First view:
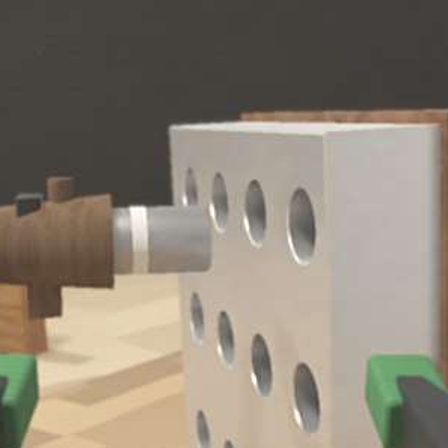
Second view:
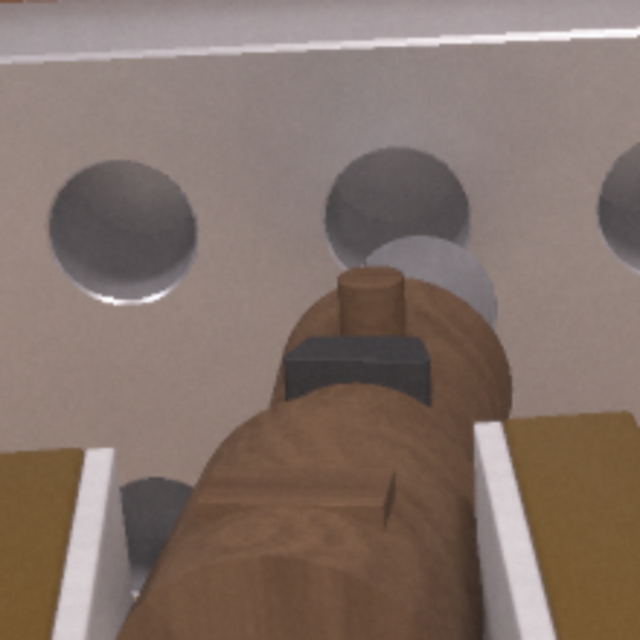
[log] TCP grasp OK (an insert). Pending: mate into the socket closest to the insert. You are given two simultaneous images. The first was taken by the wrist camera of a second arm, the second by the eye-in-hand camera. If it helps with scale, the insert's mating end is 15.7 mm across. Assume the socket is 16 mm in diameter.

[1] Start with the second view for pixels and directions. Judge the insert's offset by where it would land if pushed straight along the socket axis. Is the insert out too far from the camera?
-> Yes
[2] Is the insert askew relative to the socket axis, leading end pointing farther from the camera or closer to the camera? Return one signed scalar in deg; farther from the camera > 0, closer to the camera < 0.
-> 2
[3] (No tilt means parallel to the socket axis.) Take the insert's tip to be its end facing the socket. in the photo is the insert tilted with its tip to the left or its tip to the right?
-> right
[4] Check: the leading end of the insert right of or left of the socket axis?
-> right
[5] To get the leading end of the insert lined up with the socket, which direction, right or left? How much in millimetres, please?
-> left, 2.2 mm
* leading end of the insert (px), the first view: (207, 238)
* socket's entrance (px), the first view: (254, 212)
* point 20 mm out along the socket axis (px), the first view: (174, 219)
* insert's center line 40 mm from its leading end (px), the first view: (36, 244)
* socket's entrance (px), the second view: (397, 220)
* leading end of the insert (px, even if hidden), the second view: (424, 304)
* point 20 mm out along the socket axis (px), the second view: (401, 287)
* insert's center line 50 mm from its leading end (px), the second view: (351, 516)
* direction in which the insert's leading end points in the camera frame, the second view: [0.11, -0.43, 0.90]
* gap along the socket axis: 12.7 mm
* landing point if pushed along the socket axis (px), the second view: (420, 261)
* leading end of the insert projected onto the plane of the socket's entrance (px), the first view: (258, 234)
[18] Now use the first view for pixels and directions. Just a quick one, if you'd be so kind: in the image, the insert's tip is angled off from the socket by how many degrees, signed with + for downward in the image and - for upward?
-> +3°
